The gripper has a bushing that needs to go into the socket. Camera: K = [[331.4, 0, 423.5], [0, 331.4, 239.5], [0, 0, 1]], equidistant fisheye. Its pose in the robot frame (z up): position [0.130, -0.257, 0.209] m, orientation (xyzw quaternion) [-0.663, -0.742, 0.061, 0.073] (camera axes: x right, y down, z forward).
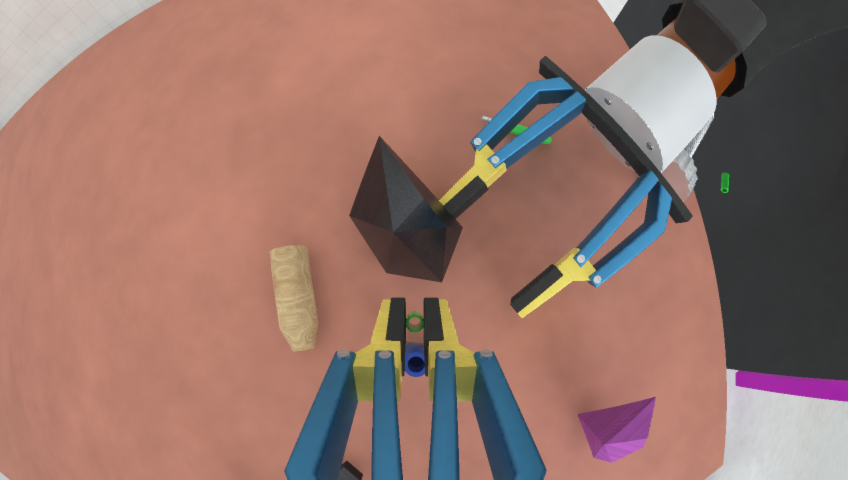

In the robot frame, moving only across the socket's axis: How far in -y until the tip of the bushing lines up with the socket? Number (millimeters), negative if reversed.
-3.5
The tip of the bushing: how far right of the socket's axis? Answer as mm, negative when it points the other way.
-0.7
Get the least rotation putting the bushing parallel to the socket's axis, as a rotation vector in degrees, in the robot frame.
[1, -3, 0]
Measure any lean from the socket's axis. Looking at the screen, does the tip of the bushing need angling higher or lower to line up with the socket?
Lower
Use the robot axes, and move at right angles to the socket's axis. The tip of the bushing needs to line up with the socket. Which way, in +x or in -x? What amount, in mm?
25.0 mm +x
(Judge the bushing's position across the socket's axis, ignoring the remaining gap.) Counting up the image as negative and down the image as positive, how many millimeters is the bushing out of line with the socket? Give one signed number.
-25.2 mm
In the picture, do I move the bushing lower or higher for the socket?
Move it lower in the picture.
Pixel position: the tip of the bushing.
[414, 319]
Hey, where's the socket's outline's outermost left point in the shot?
[407, 364]
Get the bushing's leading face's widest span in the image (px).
17
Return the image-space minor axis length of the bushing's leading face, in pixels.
16
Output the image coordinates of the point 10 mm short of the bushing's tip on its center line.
[414, 321]
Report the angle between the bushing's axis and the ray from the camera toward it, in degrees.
6
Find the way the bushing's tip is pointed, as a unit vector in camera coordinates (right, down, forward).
[-0.03, 0.13, 0.99]
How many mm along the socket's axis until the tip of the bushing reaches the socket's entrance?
Can't tell exactly when looking along the axis: roughly 3 to 22 mm. A side view would help.
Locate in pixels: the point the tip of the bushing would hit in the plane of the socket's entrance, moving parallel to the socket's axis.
[414, 318]
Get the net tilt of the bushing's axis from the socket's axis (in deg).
3
